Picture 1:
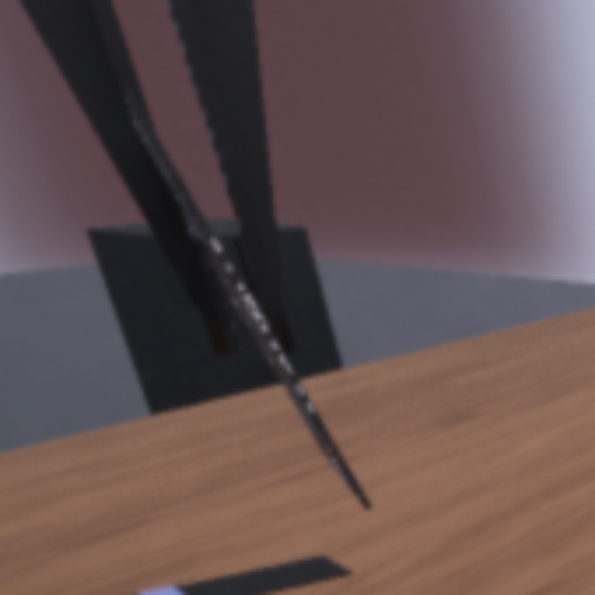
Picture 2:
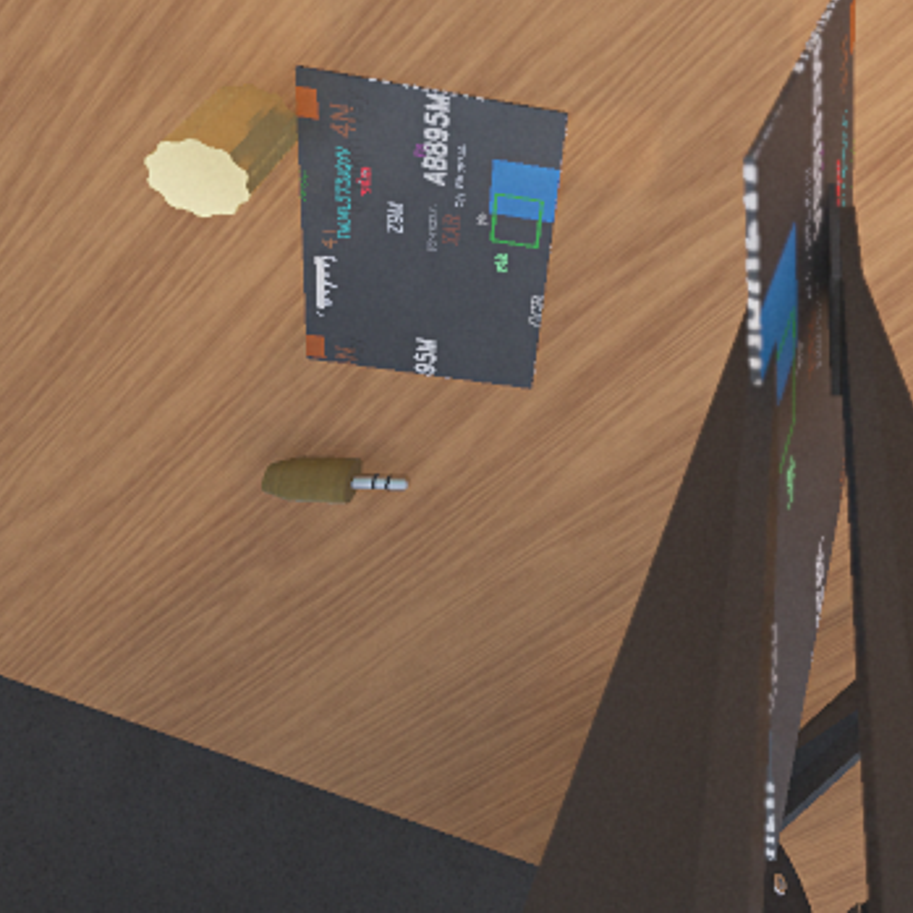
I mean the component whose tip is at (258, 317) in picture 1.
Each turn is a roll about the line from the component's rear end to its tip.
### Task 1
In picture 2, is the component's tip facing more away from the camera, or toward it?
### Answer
away
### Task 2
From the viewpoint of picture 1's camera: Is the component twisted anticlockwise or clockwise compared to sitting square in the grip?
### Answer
anticlockwise
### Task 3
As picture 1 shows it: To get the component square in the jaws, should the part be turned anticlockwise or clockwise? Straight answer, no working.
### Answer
clockwise
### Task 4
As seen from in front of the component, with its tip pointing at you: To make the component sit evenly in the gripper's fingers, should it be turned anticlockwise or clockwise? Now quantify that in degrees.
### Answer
clockwise, 12 degrees
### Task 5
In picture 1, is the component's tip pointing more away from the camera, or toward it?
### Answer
toward
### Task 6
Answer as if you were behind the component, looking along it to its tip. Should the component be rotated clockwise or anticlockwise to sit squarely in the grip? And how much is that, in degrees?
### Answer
anticlockwise, 12 degrees
